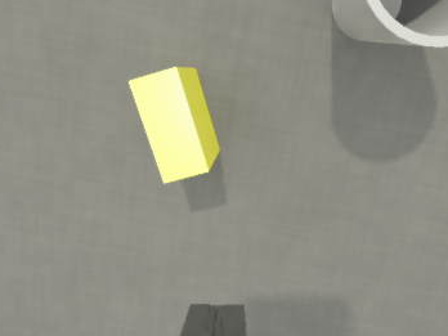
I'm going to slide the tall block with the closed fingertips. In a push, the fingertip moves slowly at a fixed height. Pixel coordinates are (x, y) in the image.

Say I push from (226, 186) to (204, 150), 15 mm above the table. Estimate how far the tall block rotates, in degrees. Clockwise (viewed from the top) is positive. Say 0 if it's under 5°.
0
